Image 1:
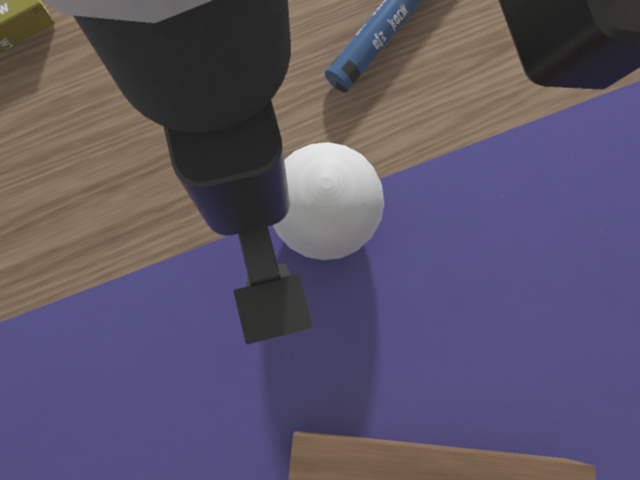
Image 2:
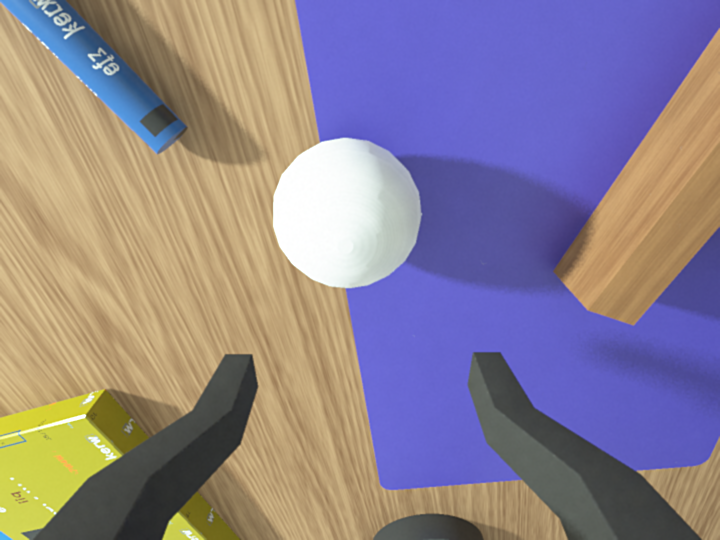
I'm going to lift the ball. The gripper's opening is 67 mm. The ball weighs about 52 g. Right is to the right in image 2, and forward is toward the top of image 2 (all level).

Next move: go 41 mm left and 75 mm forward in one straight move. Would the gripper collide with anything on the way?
No
